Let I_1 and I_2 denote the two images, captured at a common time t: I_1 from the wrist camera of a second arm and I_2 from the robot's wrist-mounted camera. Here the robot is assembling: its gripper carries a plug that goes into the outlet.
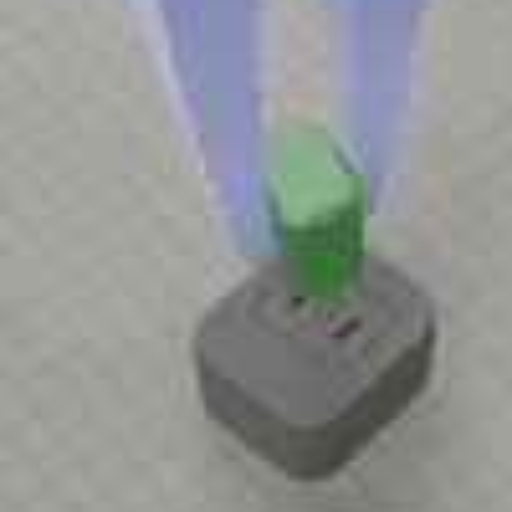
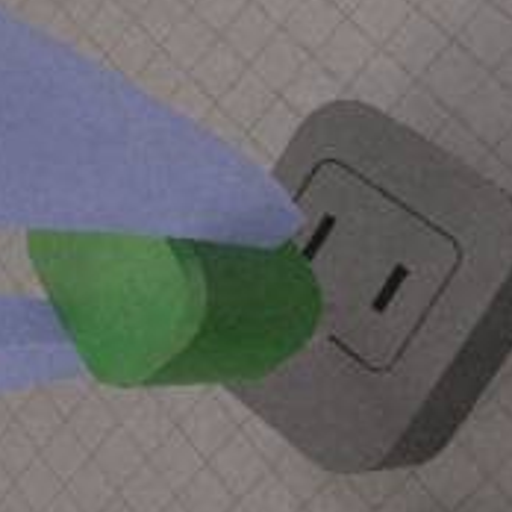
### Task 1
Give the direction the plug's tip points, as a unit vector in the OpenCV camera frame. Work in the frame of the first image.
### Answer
[0.00, 0.48, 0.88]

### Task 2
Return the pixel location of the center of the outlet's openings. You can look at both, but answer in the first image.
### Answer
(324, 313)

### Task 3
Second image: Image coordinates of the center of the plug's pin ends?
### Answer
(310, 282)

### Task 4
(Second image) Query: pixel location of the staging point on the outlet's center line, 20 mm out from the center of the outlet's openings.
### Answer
(282, 242)

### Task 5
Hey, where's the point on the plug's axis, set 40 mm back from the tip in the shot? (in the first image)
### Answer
(301, 172)

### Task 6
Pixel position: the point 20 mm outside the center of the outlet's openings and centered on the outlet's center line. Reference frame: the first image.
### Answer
(323, 252)

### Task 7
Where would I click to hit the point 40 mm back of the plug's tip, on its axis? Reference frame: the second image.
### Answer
(108, 261)

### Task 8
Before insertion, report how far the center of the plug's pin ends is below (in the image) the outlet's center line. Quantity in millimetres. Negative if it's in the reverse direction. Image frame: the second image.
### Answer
3.9

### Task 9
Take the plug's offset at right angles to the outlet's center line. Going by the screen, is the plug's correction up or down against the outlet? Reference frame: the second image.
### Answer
The correction is up on the screen.

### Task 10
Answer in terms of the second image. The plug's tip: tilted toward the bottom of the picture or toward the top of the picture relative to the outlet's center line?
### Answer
up

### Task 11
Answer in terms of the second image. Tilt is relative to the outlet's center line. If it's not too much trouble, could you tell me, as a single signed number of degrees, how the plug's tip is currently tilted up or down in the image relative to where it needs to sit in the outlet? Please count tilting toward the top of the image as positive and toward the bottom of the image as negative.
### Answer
+3°

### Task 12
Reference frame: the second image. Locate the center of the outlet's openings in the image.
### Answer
(353, 262)

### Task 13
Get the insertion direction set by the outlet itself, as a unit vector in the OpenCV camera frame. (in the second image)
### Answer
[0.46, 0.05, 0.88]

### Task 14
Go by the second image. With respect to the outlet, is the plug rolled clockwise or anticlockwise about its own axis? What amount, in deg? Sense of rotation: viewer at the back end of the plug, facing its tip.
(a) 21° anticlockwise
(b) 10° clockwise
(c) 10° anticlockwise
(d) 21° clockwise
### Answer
d

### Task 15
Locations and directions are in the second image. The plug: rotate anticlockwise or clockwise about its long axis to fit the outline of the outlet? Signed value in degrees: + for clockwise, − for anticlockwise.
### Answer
-21

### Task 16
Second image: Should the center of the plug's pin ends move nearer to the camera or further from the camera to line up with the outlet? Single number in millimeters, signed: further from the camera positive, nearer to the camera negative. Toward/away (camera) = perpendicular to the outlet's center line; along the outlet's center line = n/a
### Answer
-0.6

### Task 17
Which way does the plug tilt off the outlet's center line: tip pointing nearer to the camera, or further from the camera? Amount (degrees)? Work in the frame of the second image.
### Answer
nearer, 1°

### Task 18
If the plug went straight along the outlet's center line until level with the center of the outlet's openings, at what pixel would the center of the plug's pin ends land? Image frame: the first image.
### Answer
(314, 326)

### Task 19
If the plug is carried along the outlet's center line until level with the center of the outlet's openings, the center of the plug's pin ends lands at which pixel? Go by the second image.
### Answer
(342, 290)

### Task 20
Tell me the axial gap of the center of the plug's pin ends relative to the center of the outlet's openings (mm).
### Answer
9.5 mm

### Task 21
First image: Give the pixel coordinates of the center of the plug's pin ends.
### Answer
(313, 298)

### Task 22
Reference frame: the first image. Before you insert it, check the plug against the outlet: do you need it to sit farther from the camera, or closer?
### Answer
Farther

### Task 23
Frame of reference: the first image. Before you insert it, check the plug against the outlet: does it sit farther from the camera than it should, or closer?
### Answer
Closer
